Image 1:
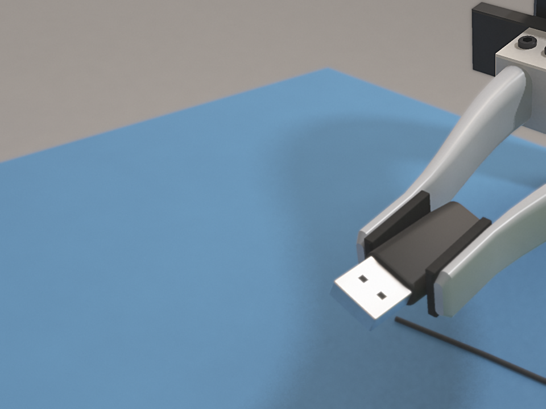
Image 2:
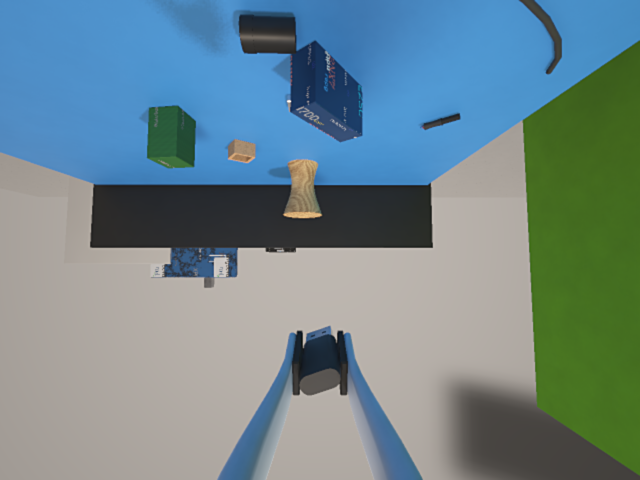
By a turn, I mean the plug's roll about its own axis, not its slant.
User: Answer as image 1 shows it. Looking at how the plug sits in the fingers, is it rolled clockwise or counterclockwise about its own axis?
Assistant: clockwise
